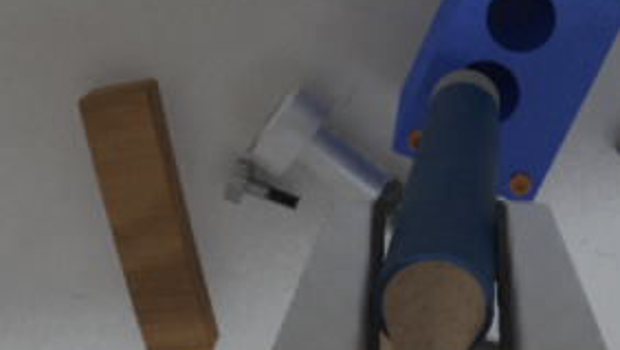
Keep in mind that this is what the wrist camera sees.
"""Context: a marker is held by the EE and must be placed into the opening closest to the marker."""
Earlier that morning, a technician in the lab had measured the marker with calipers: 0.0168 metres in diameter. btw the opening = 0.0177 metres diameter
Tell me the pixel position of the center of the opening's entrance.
(485, 94)

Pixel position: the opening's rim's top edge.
(485, 60)

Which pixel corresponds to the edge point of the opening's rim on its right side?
(519, 94)

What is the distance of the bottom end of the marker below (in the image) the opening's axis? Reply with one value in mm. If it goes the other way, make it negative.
0

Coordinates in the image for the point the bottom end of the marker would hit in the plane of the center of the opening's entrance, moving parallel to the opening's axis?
(464, 94)

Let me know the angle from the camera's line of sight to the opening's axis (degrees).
15°

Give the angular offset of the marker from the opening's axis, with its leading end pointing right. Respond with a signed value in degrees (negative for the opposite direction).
4

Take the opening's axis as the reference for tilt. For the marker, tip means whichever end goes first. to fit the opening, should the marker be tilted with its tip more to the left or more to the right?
left

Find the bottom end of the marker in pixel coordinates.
(465, 101)

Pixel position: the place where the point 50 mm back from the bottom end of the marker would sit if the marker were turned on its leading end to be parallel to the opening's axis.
(471, 167)

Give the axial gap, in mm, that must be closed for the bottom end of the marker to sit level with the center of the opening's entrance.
Hard to tell from nearly end-on: about 0 to 11 mm. A side view would settle it.

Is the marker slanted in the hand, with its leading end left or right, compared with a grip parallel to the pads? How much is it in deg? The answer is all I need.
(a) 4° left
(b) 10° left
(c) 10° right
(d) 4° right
d
